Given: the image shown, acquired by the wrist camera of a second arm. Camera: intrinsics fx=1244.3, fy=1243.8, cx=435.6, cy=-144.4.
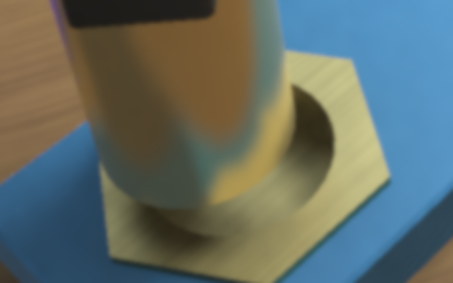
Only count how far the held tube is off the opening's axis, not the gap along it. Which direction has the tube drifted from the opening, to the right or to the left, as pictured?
It has drifted to the left.
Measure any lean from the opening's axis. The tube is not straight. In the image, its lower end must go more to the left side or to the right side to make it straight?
right
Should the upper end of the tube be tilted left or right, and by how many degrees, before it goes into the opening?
Left, 2 degrees
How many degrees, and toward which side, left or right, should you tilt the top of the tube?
2 degrees, left
